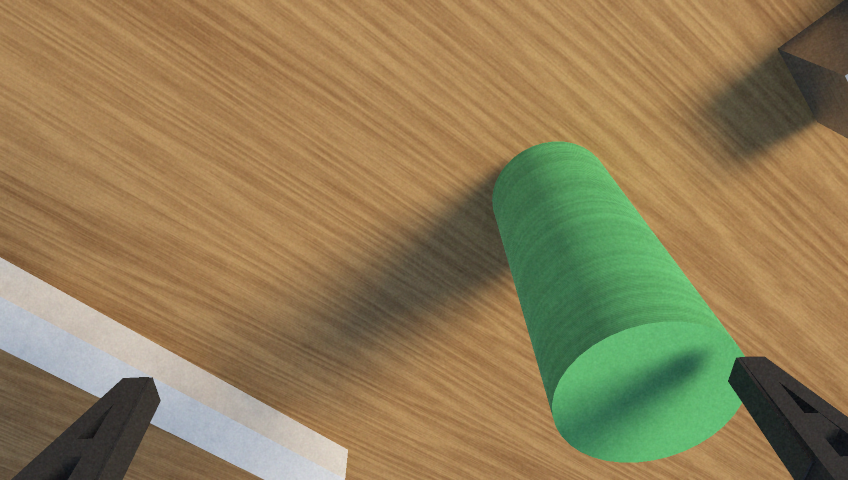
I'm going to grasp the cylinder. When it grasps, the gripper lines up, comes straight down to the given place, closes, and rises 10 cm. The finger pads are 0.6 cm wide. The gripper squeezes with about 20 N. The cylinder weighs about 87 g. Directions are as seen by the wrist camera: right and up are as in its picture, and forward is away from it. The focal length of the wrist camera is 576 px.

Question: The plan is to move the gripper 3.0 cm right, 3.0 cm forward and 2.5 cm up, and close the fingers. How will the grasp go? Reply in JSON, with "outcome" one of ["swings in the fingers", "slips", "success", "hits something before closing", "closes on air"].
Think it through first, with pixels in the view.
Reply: Open fingertips: (354, 240) and (794, 227)
Their height above the table: 5.7 cm
Way in: clear.
The fingers overlap it by 3.1 cm from their tips.
They meet a corner or a slope.
That's too steep for friction to hold.
Answer: {"outcome": "slips"}

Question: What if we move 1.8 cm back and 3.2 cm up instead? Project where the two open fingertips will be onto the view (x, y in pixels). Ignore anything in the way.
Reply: (96, 188) and (800, 168)

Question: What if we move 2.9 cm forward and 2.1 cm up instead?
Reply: (218, 256) and (662, 243)

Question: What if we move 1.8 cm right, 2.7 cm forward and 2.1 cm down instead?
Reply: (299, 455) and (748, 438)
